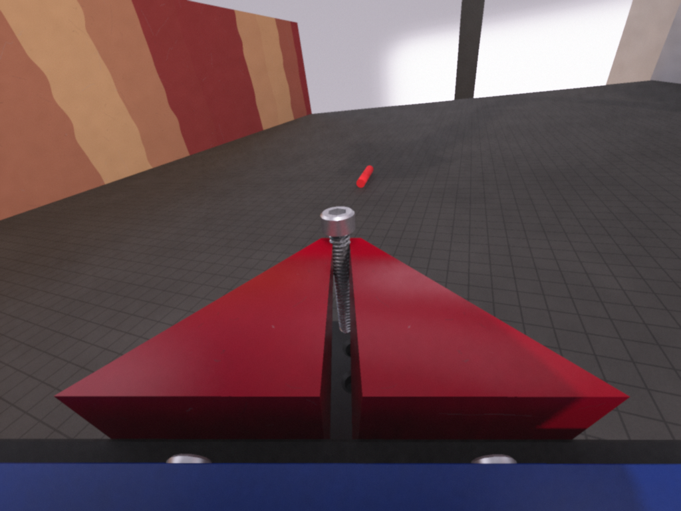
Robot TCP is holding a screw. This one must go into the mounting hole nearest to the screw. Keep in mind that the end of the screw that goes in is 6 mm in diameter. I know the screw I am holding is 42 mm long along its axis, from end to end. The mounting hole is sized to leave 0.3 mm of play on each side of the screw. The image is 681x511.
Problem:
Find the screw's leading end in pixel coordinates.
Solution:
(348, 328)
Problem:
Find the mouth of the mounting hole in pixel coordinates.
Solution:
(354, 347)
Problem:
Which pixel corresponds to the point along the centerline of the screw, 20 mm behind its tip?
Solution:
(343, 280)
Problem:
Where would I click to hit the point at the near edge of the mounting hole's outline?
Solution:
(354, 355)
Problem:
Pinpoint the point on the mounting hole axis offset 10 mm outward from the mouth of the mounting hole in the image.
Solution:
(354, 328)
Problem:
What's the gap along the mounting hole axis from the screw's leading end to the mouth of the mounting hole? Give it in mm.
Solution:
10.9 mm
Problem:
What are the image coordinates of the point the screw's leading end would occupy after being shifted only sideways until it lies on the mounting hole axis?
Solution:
(353, 326)
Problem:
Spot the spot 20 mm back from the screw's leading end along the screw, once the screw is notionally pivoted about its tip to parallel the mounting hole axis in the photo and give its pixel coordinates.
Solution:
(346, 281)
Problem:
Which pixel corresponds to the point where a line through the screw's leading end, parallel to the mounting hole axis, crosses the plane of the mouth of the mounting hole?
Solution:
(349, 349)
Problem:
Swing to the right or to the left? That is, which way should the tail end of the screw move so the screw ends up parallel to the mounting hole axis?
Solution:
Right
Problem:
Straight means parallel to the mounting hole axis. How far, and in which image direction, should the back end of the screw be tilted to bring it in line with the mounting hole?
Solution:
2° to the right
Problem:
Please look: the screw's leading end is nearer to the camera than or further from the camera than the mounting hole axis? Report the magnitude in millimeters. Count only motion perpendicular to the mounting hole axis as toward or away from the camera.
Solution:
0.5 mm nearer
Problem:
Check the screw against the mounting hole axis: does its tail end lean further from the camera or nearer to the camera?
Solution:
Further
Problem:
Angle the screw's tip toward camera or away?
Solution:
away
